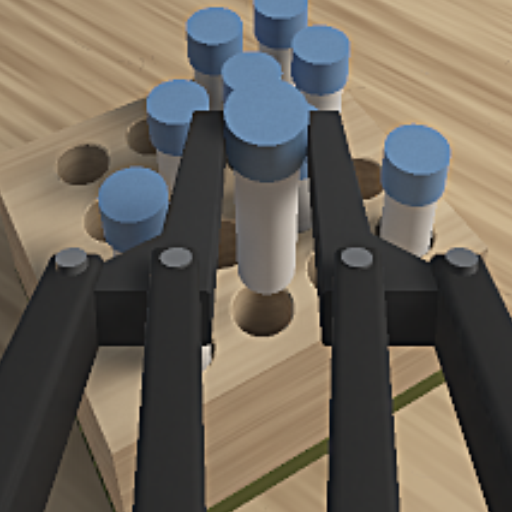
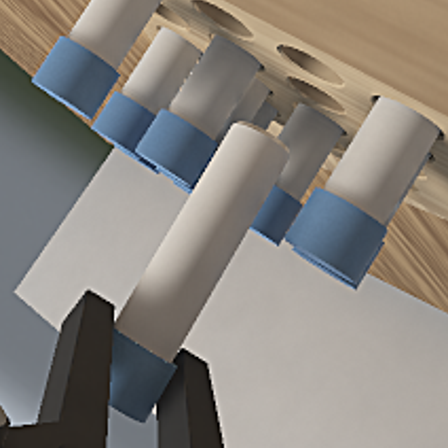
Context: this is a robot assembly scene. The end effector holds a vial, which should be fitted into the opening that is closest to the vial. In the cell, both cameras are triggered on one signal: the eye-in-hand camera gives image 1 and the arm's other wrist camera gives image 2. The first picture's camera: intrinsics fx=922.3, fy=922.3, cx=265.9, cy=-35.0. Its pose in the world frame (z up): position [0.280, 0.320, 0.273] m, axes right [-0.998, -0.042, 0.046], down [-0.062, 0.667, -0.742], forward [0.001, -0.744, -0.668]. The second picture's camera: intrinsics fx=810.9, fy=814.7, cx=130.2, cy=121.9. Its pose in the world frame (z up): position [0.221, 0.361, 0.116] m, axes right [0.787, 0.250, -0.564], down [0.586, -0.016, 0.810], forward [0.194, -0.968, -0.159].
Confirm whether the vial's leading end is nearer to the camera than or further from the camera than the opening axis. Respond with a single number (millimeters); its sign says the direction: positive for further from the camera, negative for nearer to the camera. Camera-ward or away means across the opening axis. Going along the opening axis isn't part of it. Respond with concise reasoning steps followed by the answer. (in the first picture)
The first picture: tip at (266,269), opening at (262,307)
The second picture: tip at (263,137), opening at (310,66)
Let g be the gap along the axis, d the offset away from the first picture's camera, and s the offset to the right in the first picture
s ≈ 1.1 mm
In the first picture it looks 8.3 mm out along the axis: 0.54 g + 0.84 d = 8.3
In the second picture it looks 17.0 mm out along the axis: 0.97 g + 0.23 d - 0.07 s = 17.0
Solving: g = 18.0 mm, d = -1.7 mm
Answer: -1.7

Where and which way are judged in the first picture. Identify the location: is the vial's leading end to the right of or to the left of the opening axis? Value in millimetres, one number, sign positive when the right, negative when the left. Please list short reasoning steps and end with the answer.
Tip at (266,269), opening at (262,307)
Gap along the axis ≈ 17.9 mm
Pushed straight in, it lands at (266,313)
Its miss has a component of 4.3 px to the right
Scale that way ≈ 4.09 px/mm
Offset = 4.3 / 4.09 = 1.1 mm
Answer: 1.1

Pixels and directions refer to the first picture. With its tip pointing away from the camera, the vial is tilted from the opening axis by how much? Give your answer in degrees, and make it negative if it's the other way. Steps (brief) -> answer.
Tip at (266,269)
50 mm back along its center line: (266,140)
If it were straight, that would be at (265,119)
The difference has a component of 20.0 px nearer to the camera
At about 3.79 px/mm, that's 20.0 / 3.79 = 5.3 mm
Its back end leans asin(5.3 / 50) = 6° that way, so its tip points further from the camera
Answer: 6
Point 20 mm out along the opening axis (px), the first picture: (261,258)
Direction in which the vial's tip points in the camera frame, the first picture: [0.00, 0.73, 0.68]
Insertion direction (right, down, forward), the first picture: [0.00, 0.80, 0.60]
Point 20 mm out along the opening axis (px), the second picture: (259,148)
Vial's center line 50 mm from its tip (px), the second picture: (134,356)
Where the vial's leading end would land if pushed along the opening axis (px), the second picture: (309,63)

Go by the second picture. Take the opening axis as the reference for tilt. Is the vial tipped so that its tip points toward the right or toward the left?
Its tip points toward the left.

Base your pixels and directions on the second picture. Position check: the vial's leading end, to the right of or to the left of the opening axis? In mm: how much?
Left, 0.5 mm

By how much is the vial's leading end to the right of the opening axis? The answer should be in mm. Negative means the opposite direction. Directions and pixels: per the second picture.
-0.5
